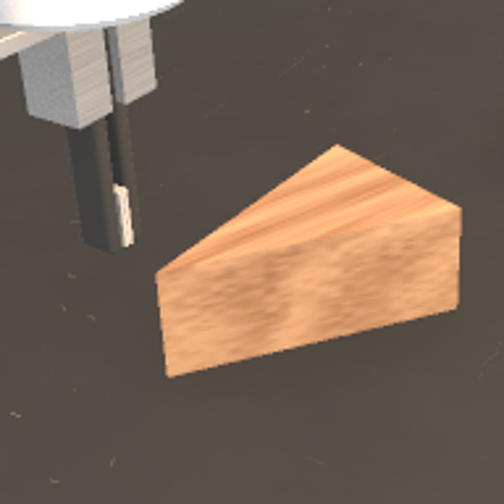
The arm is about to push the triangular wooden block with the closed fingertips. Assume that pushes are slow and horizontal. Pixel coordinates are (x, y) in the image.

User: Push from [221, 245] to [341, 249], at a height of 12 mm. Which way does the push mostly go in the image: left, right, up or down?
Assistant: right

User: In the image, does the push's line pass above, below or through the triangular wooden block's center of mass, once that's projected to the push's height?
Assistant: Above it

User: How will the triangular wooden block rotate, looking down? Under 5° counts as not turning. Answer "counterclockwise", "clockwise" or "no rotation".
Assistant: clockwise
